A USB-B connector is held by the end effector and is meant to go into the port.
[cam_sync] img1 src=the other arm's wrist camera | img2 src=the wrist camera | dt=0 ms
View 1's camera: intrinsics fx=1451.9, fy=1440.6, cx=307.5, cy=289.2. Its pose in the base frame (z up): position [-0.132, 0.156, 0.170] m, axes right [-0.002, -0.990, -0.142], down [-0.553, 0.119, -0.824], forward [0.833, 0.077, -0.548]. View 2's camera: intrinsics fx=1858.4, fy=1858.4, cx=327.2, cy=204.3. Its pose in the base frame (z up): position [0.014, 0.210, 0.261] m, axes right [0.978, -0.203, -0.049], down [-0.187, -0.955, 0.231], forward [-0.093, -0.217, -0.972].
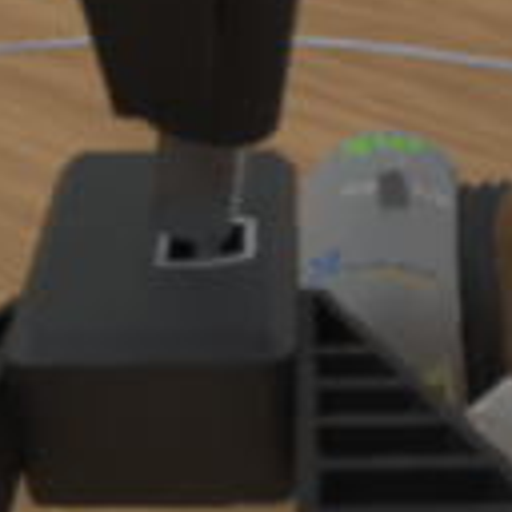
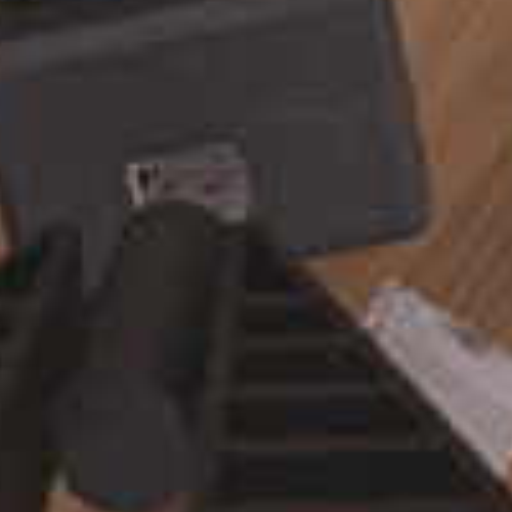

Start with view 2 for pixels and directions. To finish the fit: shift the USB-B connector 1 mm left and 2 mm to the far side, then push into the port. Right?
Not yet. Tilt the USB-B connector's tail end 4.1 degrees right and 11.6 degrees to the near side, pivoting on its tip. Twist it 9.8 degrees counterclockwise, as seen from its tail end. Then make that move, and slide it straight in.
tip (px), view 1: (195, 217)
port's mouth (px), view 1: (207, 239)
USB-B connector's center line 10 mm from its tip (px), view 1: (205, 132)
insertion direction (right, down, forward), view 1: [0.01, 0.84, 0.54]
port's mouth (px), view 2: (190, 201)
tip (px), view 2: (205, 191)
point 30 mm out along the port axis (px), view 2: (161, 340)
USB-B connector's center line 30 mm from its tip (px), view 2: (137, 393)
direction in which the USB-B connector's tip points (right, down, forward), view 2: [0.11, -0.51, 0.85]
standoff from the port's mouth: 1 mm
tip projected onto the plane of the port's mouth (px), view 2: (206, 186)
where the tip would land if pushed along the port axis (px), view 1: (196, 230)
